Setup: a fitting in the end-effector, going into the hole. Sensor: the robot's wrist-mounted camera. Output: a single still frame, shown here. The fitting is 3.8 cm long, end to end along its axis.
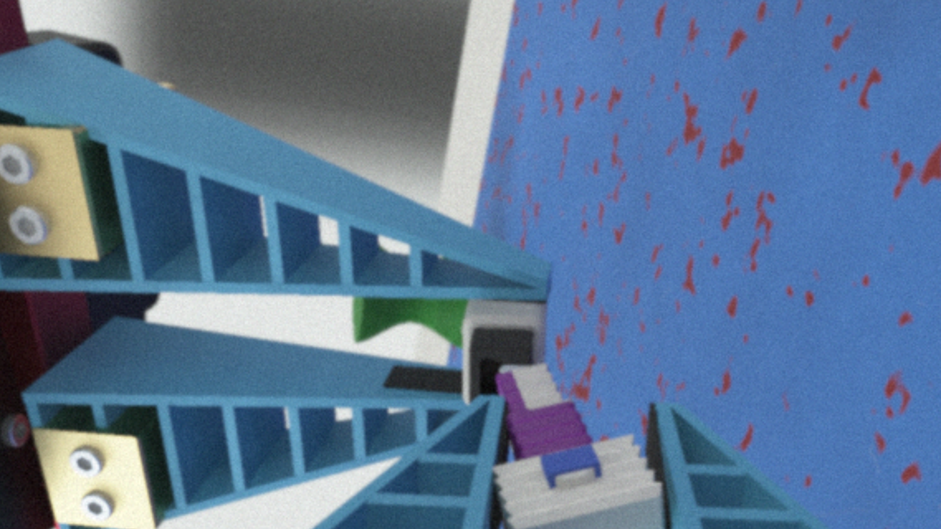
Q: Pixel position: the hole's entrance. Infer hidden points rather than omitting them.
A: (499, 388)
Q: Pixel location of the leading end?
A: (519, 383)
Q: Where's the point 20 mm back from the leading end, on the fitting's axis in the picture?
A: (553, 467)
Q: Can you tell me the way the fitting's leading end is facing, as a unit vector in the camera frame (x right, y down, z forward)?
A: [-0.21, -0.51, 0.84]
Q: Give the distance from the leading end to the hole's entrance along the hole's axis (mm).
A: 6.5
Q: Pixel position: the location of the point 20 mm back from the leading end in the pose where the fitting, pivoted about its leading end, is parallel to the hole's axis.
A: (509, 467)
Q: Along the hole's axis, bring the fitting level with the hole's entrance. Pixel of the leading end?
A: (521, 360)
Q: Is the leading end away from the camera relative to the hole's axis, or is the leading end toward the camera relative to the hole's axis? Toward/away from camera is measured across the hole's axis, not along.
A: Toward
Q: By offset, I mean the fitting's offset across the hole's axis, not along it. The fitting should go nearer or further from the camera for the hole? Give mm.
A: Further, 4.5 mm.
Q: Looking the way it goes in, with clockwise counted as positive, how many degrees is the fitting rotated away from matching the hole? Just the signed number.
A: -10
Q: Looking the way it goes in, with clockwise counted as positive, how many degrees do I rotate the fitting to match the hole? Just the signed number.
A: +10
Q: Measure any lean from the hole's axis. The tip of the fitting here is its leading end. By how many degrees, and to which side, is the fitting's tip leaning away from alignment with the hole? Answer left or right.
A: 14 degrees, left
